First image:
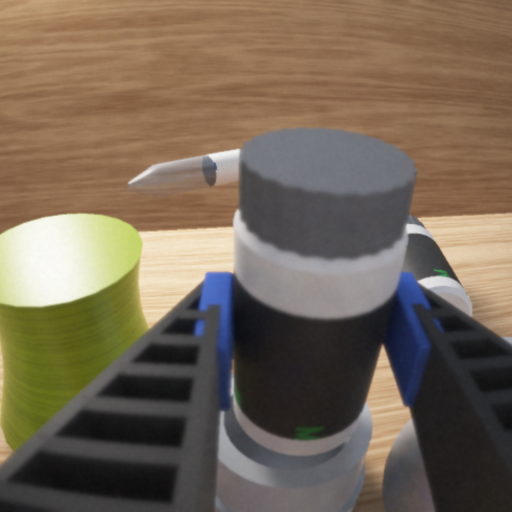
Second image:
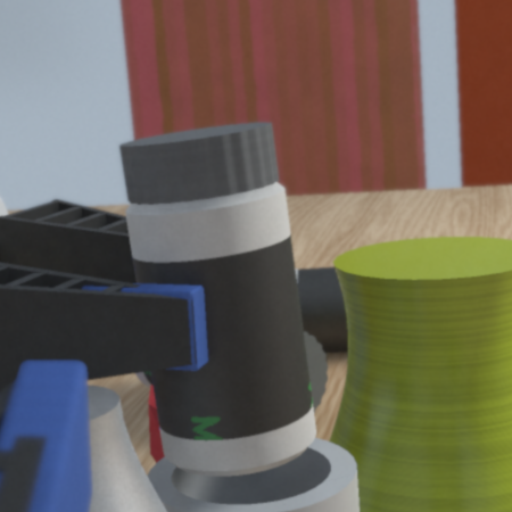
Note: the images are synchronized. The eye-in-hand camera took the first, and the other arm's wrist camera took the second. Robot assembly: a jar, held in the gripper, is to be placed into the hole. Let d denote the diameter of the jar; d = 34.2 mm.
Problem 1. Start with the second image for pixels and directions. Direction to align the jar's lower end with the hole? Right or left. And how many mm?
2 mm right

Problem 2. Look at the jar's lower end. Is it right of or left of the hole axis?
Left

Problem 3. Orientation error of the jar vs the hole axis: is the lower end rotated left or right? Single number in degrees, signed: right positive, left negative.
3

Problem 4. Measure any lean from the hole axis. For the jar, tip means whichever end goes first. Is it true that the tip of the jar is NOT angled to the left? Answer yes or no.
yes

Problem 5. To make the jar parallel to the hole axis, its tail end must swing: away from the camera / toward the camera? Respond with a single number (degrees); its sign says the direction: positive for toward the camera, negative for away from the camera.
1

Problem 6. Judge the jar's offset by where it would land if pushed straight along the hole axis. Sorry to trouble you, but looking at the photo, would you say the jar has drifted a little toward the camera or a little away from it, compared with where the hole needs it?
toward
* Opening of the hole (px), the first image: (288, 417)
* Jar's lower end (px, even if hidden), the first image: (297, 406)
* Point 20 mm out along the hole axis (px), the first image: (293, 366)
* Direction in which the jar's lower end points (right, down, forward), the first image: [-0.02, 0.86, 0.51]
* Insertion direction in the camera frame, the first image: [-0.01, 0.89, 0.46]
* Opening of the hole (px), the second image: (250, 470)
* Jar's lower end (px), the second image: (240, 449)
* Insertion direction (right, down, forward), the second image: [0.09, 0.98, 0.20]
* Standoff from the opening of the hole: 6 mm
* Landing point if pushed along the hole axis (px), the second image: (243, 473)
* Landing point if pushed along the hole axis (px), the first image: (295, 420)
